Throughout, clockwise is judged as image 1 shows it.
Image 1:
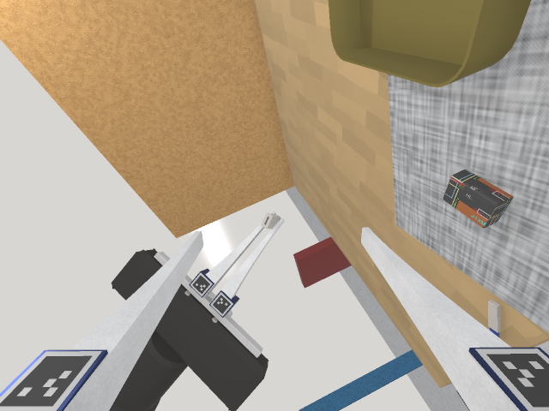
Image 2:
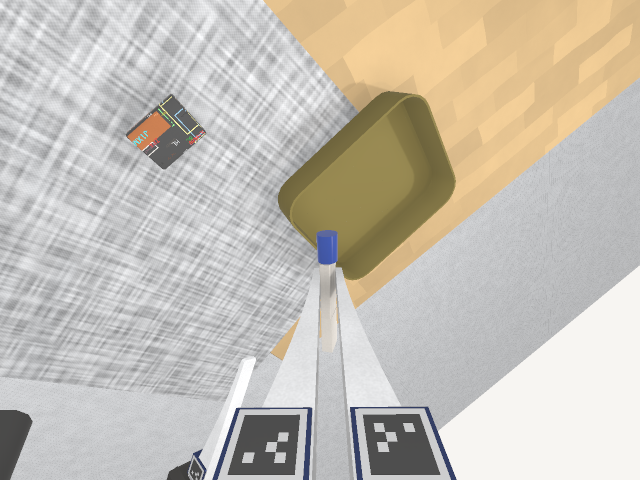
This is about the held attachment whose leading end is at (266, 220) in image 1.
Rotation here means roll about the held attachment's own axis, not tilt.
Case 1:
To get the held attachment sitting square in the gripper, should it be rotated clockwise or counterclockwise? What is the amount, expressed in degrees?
14.7° clockwise
